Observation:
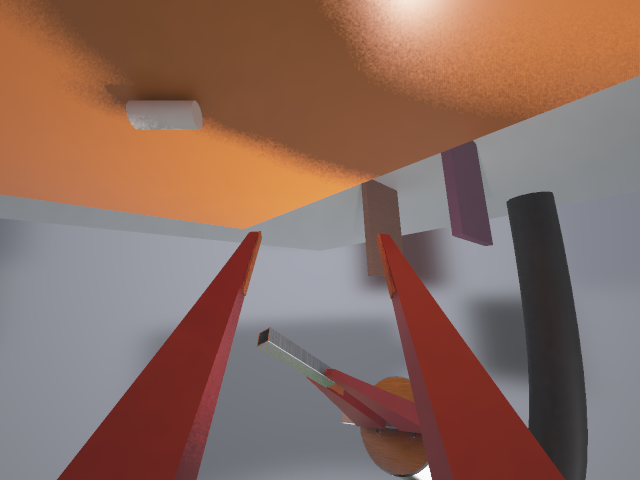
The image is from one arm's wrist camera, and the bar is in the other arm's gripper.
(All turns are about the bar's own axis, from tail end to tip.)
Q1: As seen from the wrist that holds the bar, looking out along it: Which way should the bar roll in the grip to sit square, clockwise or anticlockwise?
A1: anticlockwise

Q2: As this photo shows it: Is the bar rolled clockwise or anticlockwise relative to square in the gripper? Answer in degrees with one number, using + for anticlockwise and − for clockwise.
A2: +17
